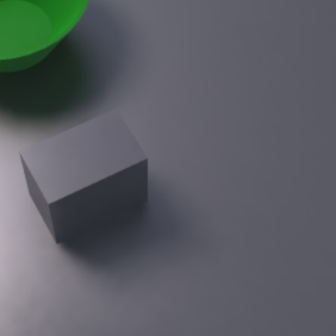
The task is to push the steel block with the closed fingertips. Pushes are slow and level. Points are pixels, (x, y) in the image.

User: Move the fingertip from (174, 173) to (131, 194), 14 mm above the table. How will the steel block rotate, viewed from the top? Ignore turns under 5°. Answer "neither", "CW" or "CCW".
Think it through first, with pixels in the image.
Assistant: In the image, it goes mostly left.
The center of mass is at (86, 177). Projected to the push's height, it's at (87, 188).
The push's line passes below the center of mass.
Pushing left, below the center of mass, turns it clockwise.
Answer: CW
